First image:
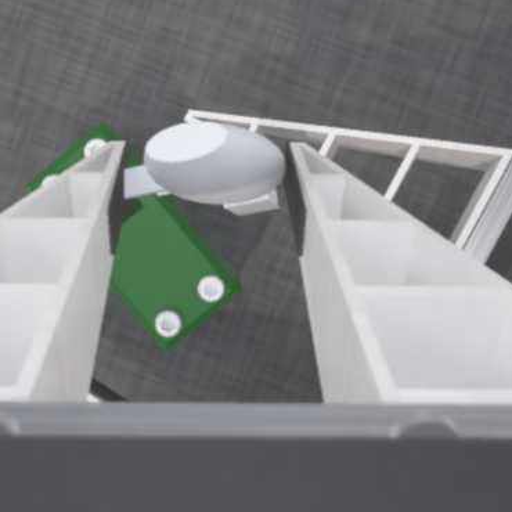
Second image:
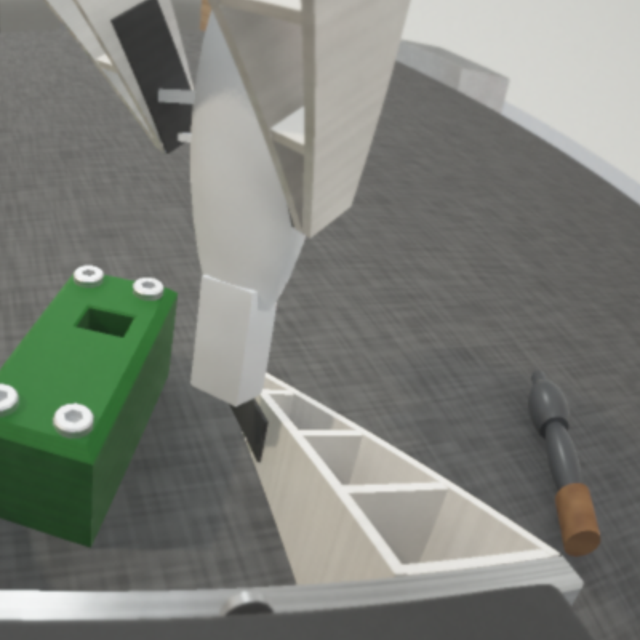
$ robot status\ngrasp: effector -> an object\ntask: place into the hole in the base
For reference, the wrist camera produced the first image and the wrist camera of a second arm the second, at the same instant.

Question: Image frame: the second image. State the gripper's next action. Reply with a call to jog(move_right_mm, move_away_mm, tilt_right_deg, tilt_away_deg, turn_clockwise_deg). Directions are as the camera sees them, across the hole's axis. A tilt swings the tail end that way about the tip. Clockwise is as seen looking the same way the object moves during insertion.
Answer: jog(-22.9, 24.7, 1, -15, -29)

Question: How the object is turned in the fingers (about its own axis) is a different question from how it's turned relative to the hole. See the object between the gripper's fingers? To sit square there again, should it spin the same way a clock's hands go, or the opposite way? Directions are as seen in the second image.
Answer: It should spin the same way as a clock's hands, by 10°.

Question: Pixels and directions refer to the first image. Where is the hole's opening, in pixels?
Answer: [117, 207]

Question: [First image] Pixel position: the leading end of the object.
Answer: [256, 197]

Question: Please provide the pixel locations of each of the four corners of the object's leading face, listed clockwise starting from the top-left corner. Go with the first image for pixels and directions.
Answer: [235, 187], [273, 179], [278, 207], [240, 215]

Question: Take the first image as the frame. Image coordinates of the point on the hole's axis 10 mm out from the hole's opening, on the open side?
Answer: [111, 209]

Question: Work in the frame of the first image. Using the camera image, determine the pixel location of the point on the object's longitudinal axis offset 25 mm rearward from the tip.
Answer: [237, 182]

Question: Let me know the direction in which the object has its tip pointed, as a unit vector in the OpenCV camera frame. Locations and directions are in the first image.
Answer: [0.22, 0.11, 0.97]

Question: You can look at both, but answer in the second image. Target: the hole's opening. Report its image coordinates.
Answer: [105, 320]

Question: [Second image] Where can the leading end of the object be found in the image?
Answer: [226, 390]

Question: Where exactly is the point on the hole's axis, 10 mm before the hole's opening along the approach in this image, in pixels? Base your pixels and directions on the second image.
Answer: [106, 278]

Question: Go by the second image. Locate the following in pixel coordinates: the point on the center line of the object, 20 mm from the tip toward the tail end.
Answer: [241, 271]

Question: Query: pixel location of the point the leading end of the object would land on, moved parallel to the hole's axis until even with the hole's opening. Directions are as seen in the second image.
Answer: [220, 418]

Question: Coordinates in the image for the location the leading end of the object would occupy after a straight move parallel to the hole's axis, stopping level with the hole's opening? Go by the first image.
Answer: [255, 196]
